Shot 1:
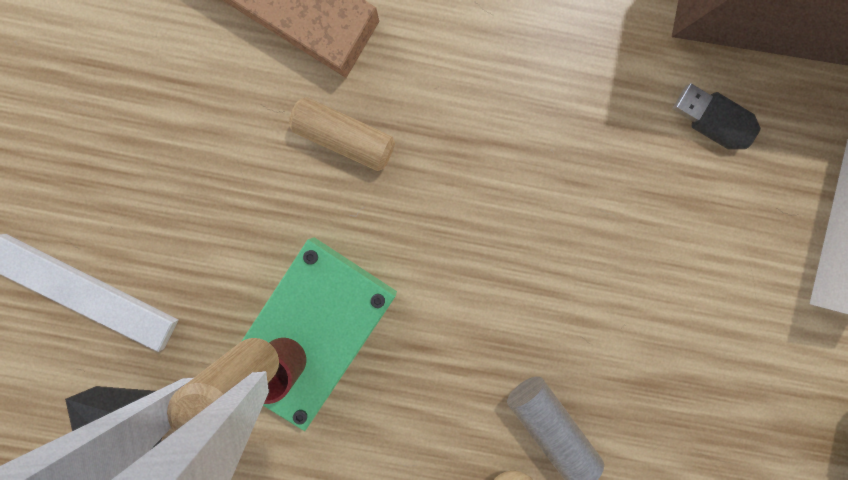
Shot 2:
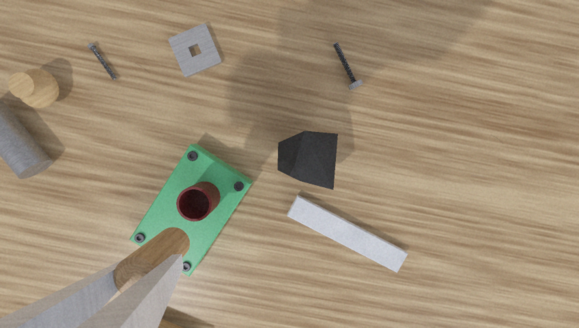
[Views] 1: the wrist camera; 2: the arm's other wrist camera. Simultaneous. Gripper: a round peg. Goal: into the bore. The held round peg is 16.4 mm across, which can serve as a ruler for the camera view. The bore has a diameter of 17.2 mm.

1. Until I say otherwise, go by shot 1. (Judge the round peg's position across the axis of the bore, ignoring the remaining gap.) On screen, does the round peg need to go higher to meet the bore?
No
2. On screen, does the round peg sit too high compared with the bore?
Yes
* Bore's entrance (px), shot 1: (266, 379)
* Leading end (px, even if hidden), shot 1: (256, 359)
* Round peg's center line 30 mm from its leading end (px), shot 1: (219, 394)
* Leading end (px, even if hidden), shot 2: (174, 241)
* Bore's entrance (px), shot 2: (193, 204)
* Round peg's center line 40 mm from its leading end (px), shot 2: (138, 275)
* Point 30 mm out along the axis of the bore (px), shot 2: (175, 217)
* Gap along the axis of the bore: 2.06 cm
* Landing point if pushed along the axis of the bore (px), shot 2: (187, 230)
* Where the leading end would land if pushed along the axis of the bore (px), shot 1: (275, 342)
